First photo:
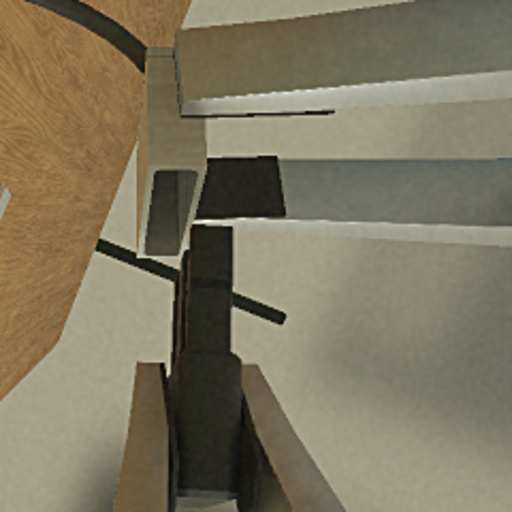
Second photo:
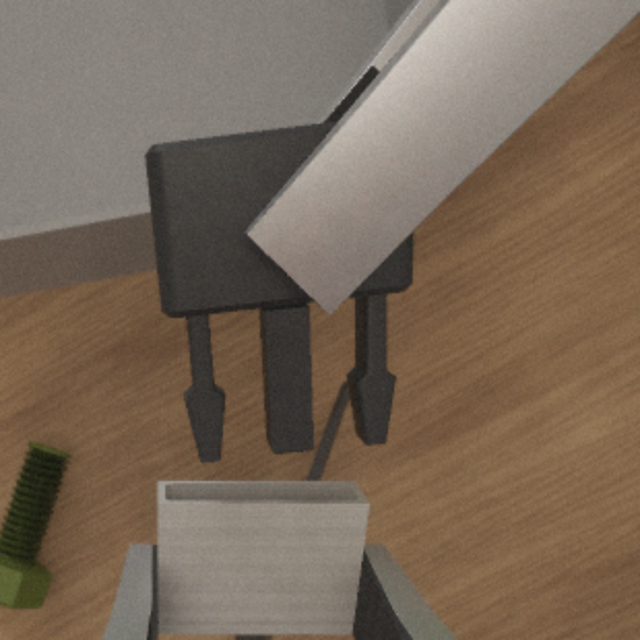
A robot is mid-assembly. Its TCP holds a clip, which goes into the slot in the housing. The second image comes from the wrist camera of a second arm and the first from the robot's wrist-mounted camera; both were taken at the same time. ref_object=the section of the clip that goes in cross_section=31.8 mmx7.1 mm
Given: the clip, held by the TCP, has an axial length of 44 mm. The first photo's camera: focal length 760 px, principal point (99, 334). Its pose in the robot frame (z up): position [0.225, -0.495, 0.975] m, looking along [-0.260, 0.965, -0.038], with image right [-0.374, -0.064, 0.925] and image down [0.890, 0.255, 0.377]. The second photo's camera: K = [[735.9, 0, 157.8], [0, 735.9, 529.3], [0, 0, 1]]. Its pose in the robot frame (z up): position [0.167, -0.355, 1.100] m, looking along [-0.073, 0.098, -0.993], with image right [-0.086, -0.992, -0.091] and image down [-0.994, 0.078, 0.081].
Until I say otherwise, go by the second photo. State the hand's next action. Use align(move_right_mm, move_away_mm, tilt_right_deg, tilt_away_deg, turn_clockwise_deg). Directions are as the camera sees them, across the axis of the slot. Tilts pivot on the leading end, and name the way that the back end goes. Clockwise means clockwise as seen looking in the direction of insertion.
align(-4.3, 4.9, 7, -2, 0)
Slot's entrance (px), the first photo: (168, 217)
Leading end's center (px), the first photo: (201, 256)
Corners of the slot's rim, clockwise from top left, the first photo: (154, 169), (199, 170), (179, 256), (142, 255)
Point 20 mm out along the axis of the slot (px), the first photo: (170, 313)
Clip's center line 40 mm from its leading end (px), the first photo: (193, 477)
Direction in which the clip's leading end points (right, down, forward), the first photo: [0.07, -0.96, 0.26]
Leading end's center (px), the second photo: (289, 447)
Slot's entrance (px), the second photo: (259, 491)
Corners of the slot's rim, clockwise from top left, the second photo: (164, 483), (349, 483), (360, 500), (165, 500)
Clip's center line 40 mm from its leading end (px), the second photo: (277, 167)
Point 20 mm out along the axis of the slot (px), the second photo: (267, 375)
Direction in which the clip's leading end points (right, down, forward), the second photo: [0.11, 0.92, 0.38]
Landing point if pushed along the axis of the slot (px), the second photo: (285, 505)
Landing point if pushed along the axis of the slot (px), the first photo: (199, 208)
